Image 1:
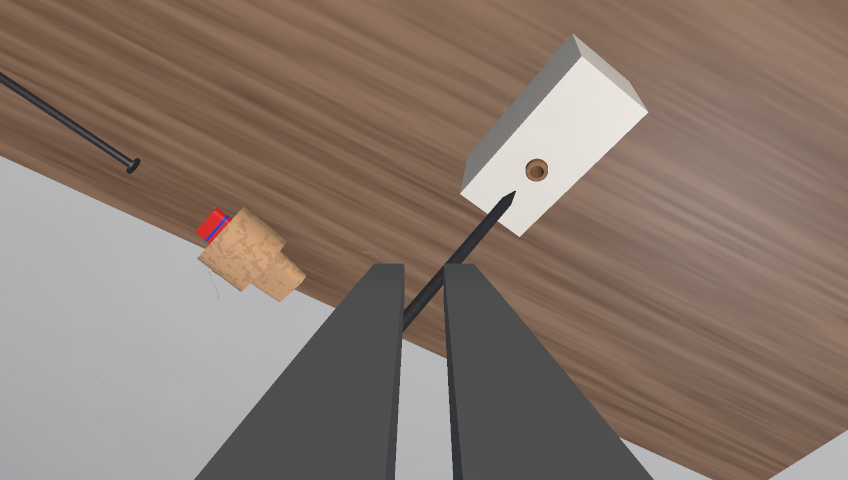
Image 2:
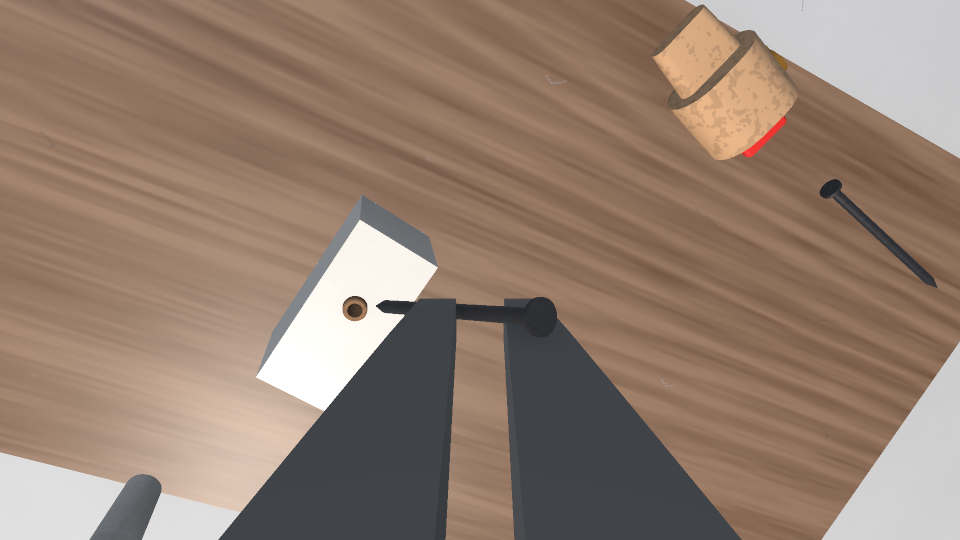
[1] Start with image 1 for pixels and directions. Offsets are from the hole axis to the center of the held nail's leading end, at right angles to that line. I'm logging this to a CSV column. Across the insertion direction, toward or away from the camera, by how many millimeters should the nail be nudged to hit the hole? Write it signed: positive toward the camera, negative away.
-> 2.8
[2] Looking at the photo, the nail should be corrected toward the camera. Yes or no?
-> Yes
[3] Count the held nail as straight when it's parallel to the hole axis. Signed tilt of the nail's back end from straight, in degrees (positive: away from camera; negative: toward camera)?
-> +15°
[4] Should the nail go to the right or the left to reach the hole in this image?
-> The right
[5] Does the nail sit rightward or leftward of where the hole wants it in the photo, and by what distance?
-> Leftward, 6.3 mm
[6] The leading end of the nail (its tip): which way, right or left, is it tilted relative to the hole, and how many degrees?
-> Right, 30°
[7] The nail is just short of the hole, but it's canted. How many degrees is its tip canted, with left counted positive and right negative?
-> -30°
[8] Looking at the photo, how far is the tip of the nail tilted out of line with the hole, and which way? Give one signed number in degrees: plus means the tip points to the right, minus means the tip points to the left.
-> 30°
